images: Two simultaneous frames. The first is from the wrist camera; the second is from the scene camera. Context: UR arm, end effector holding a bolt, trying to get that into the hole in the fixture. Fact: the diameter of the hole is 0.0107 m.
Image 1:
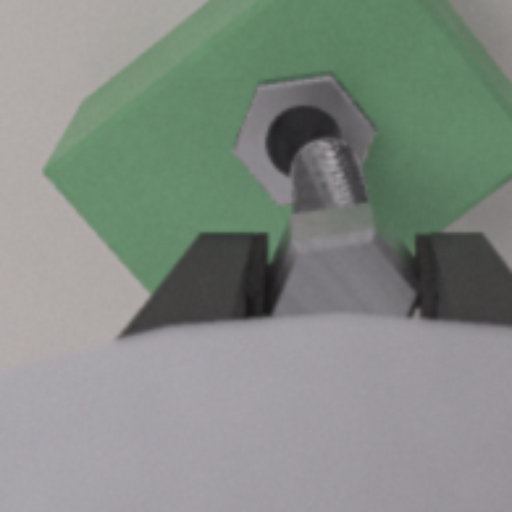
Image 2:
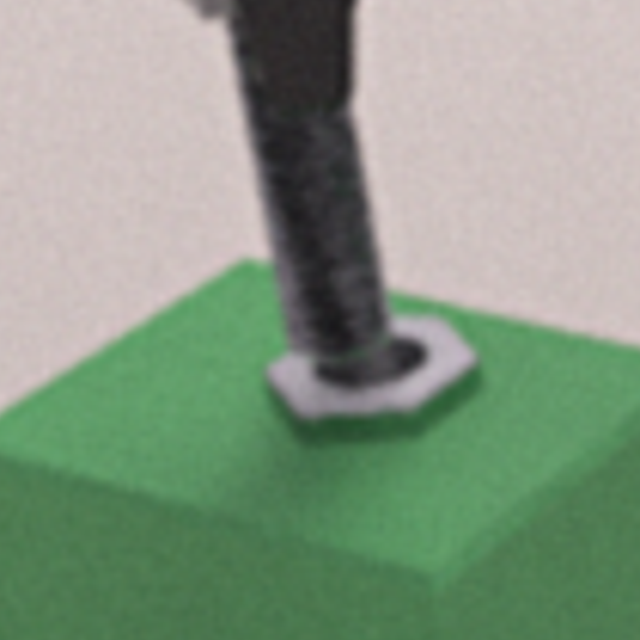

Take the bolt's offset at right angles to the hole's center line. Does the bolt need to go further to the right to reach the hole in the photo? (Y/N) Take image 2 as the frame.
Y
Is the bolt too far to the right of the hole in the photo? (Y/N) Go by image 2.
N
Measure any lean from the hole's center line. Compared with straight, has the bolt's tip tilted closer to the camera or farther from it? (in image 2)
Farther from the camera.
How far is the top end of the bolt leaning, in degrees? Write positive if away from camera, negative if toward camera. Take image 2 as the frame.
-2°
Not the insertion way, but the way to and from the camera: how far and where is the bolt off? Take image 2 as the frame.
3 mm too close to the camera
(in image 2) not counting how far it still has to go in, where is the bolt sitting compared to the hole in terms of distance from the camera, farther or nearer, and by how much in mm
nearer, 3 mm
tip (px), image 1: [326, 171]
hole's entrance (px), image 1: [304, 143]
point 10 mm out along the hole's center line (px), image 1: [303, 164]
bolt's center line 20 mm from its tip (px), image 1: [333, 225]
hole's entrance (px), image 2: [370, 361]
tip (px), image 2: [341, 335]
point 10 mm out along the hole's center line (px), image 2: [355, 261]
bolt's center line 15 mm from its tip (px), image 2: [312, 186]
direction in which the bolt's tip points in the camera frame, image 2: [0.10, 0.89, 0.45]
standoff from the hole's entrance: 5 mm
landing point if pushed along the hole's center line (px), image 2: [348, 382]
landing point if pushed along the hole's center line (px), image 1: [326, 161]
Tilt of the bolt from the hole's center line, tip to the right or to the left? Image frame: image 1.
left
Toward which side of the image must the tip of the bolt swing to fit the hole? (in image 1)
Right
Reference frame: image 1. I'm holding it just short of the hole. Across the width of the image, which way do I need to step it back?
To the left.
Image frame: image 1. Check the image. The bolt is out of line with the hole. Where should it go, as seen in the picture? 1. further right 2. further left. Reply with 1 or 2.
2
